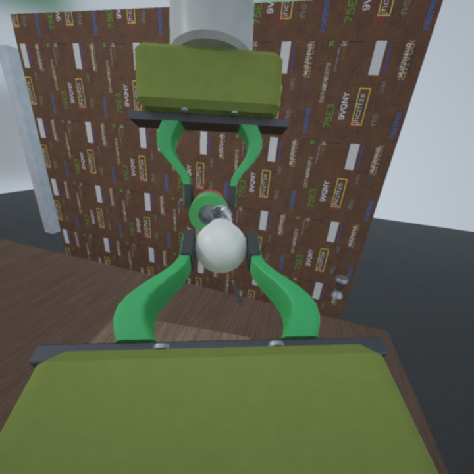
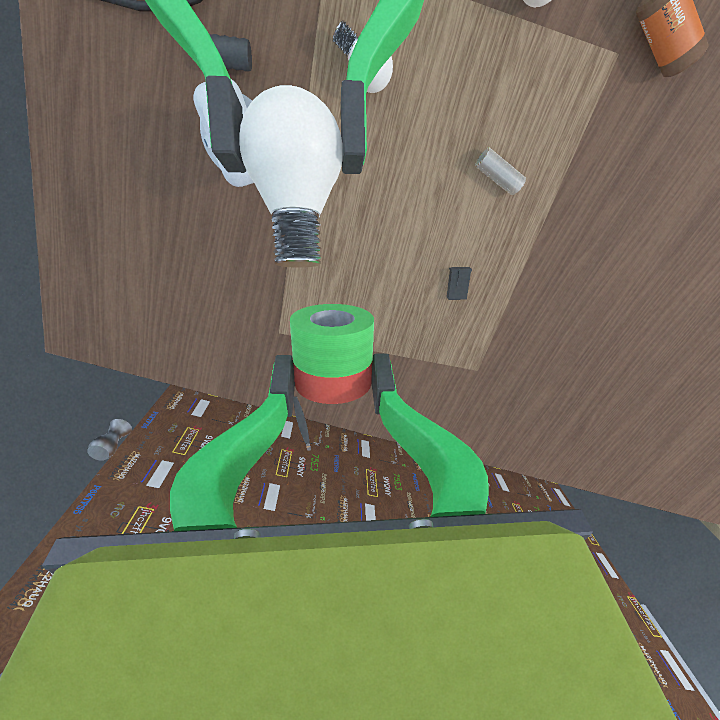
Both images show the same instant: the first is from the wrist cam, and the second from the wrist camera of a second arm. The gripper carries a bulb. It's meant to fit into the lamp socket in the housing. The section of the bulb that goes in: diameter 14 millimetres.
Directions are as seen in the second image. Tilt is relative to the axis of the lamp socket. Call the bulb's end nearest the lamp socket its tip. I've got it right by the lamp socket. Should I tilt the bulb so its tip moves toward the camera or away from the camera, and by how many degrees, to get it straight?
Tip away from the camera, 21°

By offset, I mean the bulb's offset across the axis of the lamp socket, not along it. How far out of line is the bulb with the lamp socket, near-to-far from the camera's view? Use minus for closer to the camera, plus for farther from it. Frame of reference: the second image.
-6 mm

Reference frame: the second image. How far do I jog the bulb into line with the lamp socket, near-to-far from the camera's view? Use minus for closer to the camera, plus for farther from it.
+6 mm

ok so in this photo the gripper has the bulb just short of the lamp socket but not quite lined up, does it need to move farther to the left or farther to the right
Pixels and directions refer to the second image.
farther to the right

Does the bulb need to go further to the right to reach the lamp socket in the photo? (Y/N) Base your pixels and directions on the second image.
Y
